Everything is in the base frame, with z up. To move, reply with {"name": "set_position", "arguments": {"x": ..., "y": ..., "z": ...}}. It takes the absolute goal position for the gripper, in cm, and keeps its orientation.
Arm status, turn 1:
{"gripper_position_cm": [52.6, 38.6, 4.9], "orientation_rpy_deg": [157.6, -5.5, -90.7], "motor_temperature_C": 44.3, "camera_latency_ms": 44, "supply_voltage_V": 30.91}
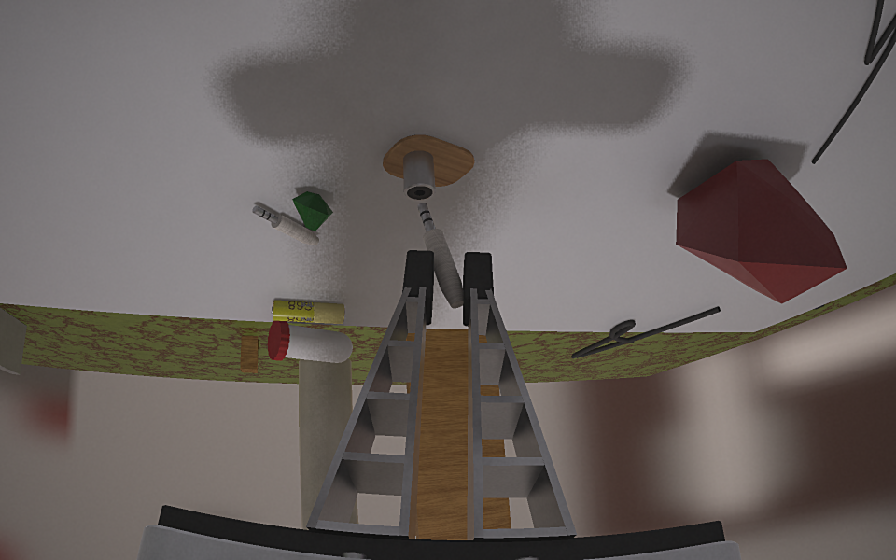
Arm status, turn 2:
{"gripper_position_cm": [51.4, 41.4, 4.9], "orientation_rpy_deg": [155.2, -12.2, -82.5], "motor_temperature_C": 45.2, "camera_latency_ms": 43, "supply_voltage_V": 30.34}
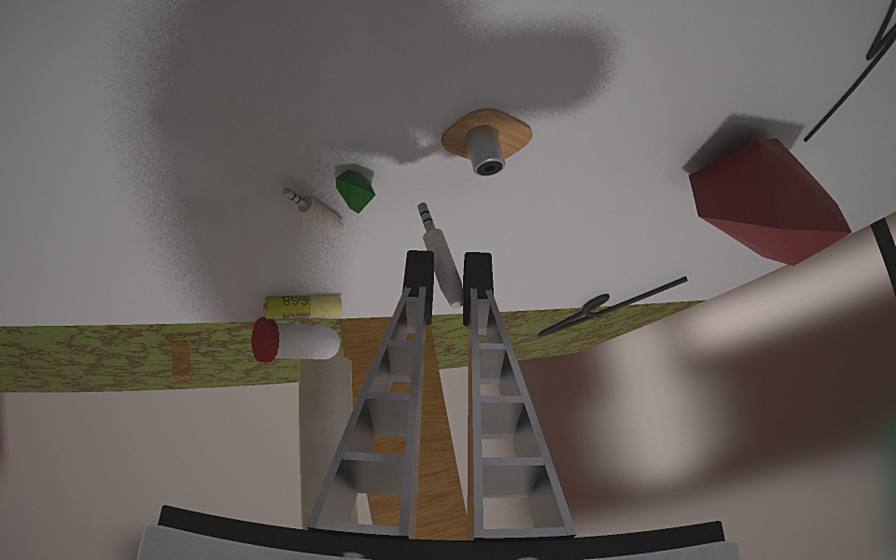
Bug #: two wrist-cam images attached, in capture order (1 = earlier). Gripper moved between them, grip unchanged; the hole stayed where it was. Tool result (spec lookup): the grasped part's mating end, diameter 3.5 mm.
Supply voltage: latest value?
30.34 V
